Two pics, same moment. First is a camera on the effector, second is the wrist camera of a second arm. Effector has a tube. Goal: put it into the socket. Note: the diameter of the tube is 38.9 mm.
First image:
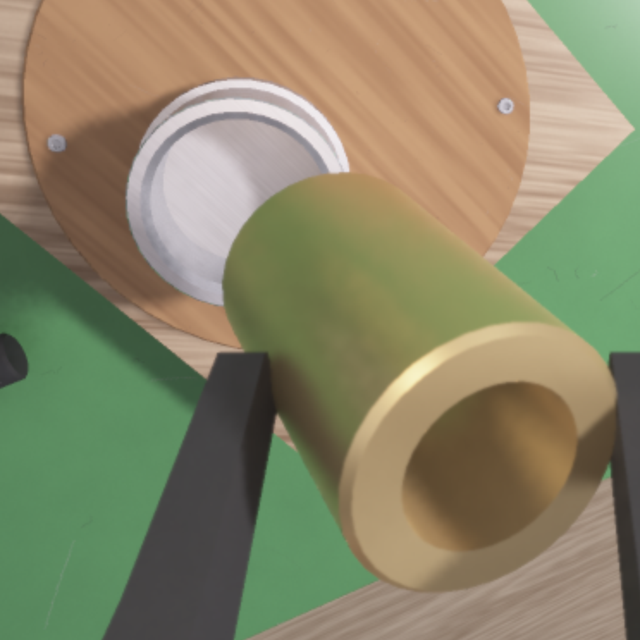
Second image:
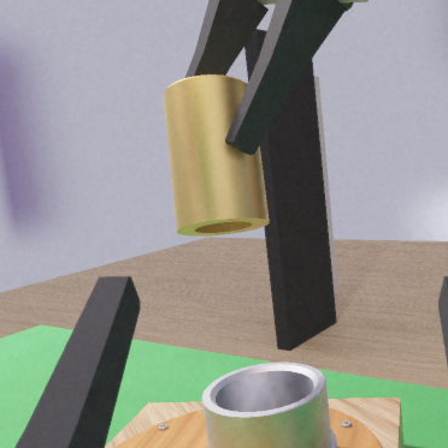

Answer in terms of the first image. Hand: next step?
Tilt the tube's rear end 15.0° left and 8.3° up in the image, pivoting on its leading end. Shift the tube 18.8 mm left. Then guide it straight in.
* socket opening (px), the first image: [240, 206]
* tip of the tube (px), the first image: [335, 277]
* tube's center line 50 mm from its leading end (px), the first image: [455, 422]
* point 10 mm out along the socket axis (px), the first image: [239, 215]
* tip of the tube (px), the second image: [223, 227]
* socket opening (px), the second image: [264, 386]
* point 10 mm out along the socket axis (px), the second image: [262, 363]
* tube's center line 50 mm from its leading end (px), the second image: [211, 116]
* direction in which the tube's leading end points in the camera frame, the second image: [0.14, 0.98, -0.15]
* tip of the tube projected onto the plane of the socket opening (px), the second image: [241, 374]
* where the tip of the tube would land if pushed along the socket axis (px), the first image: [321, 202]
